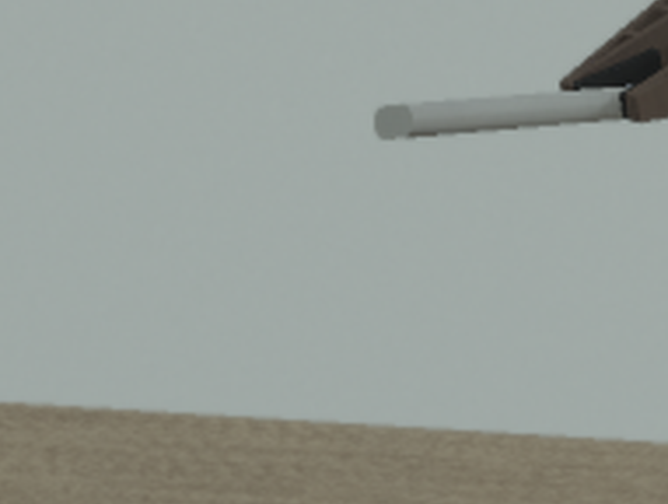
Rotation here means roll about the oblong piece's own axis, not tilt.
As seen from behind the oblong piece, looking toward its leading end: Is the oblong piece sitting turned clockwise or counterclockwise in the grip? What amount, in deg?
Clockwise, 12 degrees
